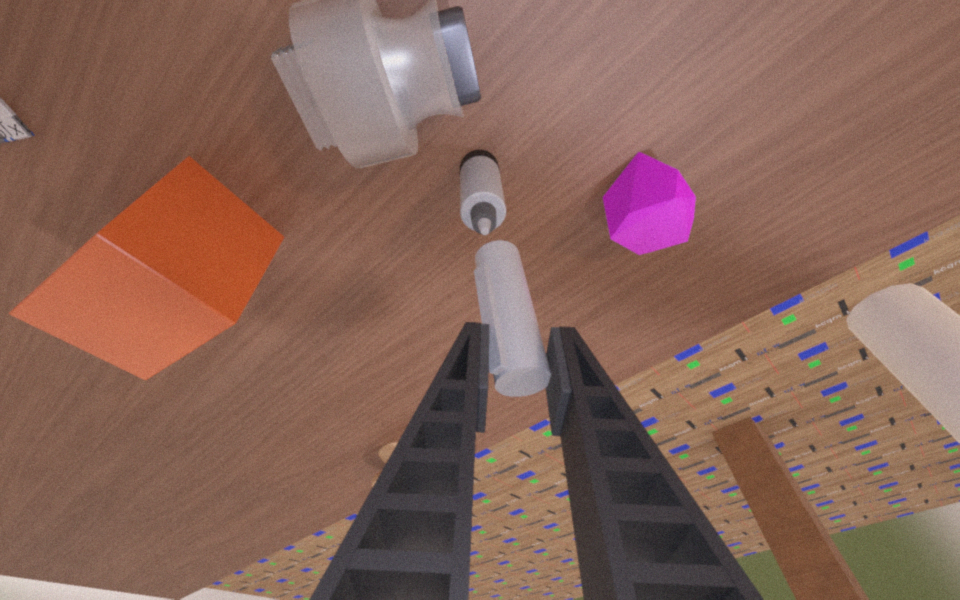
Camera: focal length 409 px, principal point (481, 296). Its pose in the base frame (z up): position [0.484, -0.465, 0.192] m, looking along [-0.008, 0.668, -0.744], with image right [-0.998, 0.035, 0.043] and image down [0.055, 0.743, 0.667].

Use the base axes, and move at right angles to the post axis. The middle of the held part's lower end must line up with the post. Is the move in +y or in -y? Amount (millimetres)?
-y, 0.5 mm
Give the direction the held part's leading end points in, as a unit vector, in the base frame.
[0.07, -0.12, -0.99]
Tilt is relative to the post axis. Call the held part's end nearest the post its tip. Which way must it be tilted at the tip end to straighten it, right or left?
right
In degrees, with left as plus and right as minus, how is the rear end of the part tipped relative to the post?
-4°
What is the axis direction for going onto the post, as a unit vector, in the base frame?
[0.00, 0.00, -1.00]
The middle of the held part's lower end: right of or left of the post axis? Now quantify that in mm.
right, 3.4 mm
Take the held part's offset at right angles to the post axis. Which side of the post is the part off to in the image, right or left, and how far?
Right, 3.4 mm
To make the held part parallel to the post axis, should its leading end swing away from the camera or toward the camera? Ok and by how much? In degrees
away, 7°
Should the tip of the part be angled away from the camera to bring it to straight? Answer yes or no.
yes
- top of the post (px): (484, 231)
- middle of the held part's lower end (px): (496, 257)
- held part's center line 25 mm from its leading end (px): (508, 310)
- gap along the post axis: 16.5 mm
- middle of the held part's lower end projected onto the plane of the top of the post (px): (493, 231)
